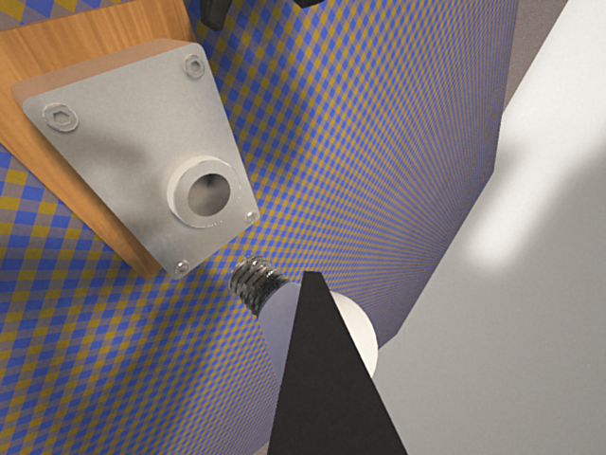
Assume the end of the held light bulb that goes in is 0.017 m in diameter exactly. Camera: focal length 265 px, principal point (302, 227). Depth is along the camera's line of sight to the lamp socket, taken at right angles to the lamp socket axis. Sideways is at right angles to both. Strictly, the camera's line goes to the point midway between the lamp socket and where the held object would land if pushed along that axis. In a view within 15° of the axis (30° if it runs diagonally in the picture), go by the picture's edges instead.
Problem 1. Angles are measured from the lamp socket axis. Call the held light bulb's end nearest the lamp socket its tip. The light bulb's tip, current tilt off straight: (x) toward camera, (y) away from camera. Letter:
x
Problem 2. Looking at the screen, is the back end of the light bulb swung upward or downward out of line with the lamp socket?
downward
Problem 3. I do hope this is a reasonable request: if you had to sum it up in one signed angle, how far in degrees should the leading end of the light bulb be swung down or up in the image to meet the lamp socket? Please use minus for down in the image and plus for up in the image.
-2°
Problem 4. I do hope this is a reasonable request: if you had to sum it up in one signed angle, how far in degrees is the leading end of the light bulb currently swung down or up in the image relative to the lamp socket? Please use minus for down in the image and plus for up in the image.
+2°
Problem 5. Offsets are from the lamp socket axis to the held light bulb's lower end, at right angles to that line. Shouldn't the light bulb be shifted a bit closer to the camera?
Yes
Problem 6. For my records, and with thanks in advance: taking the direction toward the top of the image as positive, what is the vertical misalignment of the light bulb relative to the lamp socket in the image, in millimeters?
-13.5 mm
